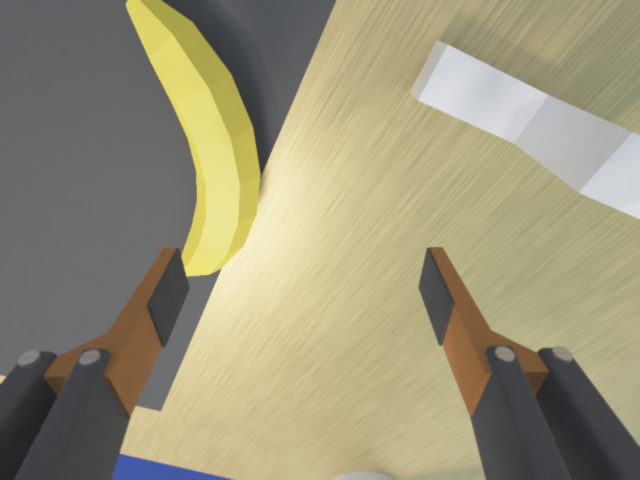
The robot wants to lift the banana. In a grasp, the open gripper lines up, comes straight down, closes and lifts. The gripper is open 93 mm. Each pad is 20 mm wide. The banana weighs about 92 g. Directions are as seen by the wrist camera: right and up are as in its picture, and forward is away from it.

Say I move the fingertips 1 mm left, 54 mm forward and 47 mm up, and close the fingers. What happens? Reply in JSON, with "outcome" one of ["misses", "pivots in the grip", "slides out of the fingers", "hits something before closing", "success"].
{"outcome": "hits something before closing"}
